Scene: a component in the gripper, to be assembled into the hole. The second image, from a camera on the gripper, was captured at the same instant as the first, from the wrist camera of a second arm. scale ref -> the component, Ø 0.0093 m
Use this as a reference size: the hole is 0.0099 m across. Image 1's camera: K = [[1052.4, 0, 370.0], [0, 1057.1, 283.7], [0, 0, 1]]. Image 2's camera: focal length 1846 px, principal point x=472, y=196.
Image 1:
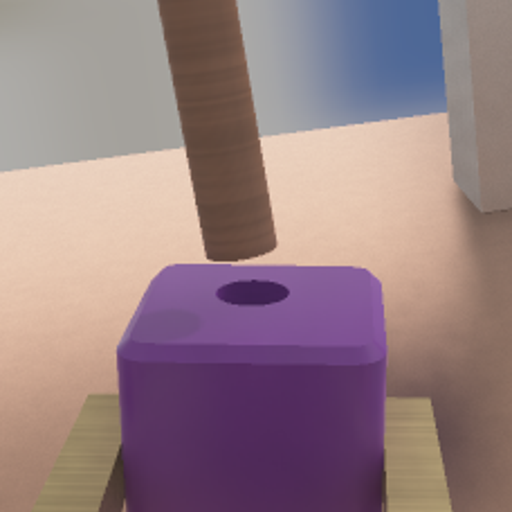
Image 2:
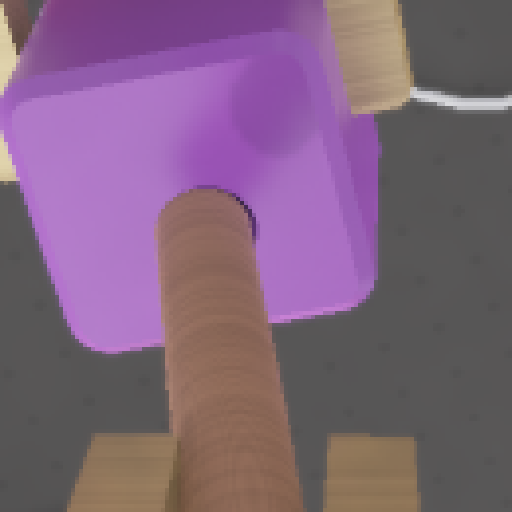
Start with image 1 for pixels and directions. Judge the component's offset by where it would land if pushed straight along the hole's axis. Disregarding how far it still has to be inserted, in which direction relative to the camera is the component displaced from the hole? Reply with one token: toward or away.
toward
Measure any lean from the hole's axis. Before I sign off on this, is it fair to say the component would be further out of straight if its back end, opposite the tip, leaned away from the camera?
Yes
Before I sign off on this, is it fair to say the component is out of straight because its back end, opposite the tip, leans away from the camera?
Yes
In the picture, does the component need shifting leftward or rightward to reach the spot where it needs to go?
It needs shifting rightward.
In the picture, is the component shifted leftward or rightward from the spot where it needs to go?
It's shifted leftward.
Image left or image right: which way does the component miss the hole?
Image left
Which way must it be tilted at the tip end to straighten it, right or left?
left
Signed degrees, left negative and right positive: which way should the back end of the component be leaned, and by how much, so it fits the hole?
+9°
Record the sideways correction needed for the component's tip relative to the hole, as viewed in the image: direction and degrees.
Left, 9°
